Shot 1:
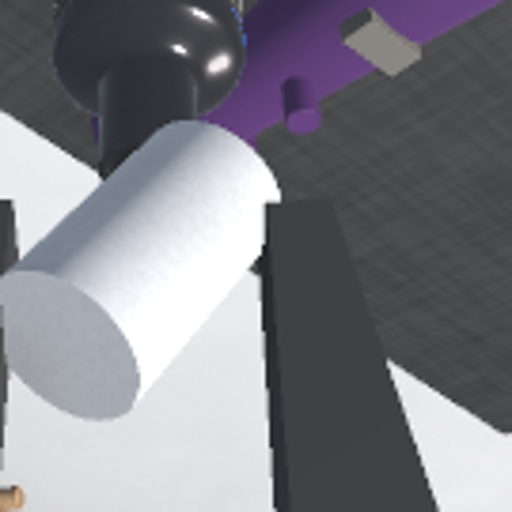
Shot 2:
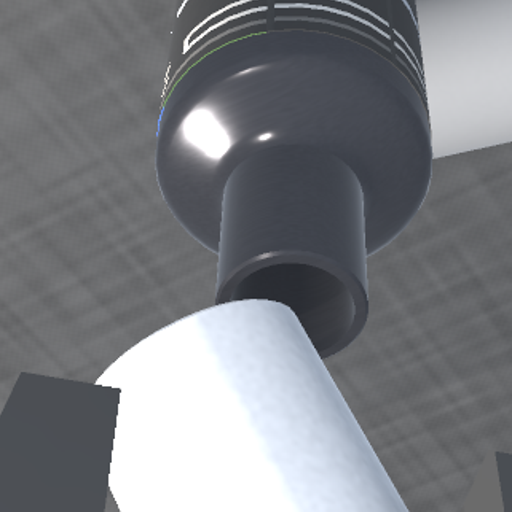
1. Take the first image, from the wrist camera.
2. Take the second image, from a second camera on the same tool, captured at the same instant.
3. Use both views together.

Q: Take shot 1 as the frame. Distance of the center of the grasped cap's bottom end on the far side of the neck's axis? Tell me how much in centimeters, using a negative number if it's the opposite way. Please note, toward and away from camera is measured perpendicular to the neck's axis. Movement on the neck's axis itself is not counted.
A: -0.27
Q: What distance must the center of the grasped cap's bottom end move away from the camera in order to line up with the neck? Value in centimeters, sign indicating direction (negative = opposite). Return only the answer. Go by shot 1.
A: 0.27
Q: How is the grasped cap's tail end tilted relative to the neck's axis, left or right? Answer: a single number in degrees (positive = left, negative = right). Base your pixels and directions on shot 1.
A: 31
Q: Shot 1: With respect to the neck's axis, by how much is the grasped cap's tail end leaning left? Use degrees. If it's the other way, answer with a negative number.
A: 31
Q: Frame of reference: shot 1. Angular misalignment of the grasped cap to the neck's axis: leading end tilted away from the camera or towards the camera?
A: Away
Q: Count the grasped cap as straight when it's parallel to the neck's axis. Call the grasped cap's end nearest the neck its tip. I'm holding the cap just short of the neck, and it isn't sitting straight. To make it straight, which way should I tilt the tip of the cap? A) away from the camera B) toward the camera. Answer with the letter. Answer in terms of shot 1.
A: B
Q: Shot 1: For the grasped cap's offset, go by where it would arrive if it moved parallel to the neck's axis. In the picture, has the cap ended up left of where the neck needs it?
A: No
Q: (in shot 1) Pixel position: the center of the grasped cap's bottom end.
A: [211, 188]
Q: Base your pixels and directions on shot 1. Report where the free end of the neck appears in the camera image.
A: [148, 172]
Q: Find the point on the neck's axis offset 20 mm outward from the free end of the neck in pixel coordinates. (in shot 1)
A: [149, 321]
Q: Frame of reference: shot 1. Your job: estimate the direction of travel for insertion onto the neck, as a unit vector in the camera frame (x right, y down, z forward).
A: [-0.01, -0.74, 0.67]
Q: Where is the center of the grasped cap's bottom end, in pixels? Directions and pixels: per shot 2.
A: [189, 369]
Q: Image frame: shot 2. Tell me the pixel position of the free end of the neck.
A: [291, 310]
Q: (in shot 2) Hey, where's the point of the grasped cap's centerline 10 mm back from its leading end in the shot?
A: [251, 489]
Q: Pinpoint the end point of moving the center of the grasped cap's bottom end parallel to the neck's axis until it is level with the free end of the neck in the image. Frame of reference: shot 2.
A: [194, 324]
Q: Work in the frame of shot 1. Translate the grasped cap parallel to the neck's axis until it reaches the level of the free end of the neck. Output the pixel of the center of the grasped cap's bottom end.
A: [210, 154]
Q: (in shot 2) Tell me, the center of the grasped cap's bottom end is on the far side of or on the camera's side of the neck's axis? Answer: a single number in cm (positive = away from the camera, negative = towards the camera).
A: 0.19
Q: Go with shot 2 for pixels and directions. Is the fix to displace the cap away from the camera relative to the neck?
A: No
